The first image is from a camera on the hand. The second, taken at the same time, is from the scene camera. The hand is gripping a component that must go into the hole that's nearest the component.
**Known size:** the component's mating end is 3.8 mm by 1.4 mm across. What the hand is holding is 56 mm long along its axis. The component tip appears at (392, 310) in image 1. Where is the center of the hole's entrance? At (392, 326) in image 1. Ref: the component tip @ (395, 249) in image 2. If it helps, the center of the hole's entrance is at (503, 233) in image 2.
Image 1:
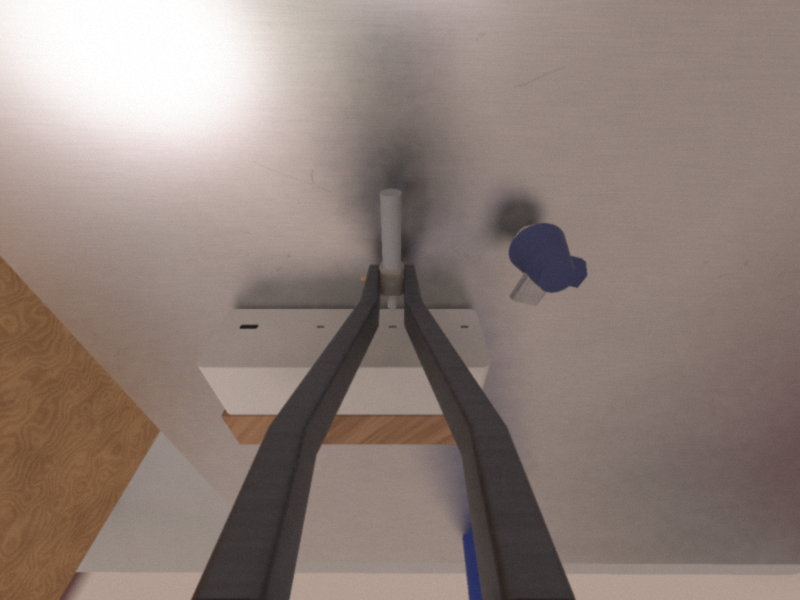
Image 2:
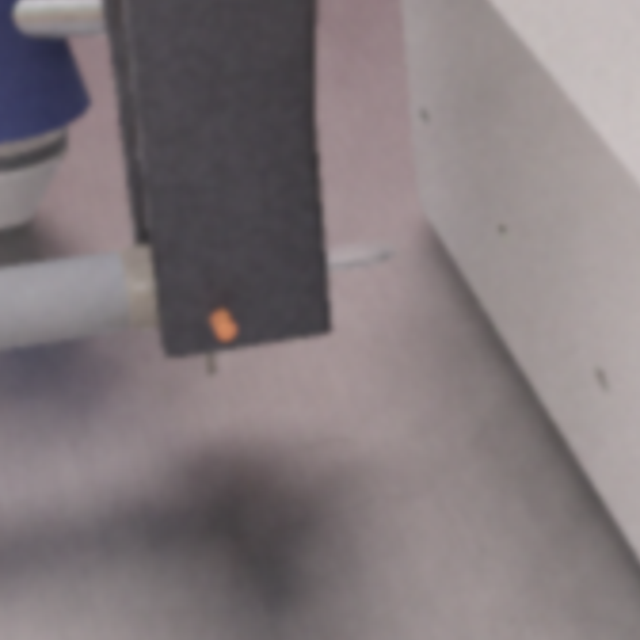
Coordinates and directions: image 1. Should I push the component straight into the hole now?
Yes. It's lined up and straight, so push it straight in.
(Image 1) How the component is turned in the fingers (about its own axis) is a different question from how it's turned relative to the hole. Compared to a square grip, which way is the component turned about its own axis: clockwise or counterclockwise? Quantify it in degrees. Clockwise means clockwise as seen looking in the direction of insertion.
Unclear from this view: somewhere between 15° clockwise and 15° counterclockwise. I'd look again from closer, or from another side.
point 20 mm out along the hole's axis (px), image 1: (392, 294)
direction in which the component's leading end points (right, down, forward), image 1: [0.00, 0.78, 0.63]
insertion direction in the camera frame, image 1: [0.00, 0.78, 0.63]
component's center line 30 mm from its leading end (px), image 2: (76, 297)
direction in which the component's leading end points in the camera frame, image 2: [0.95, -0.15, 0.29]
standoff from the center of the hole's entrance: 11 mm
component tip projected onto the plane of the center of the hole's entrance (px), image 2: (503, 233)
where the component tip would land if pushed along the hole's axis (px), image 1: (392, 326)
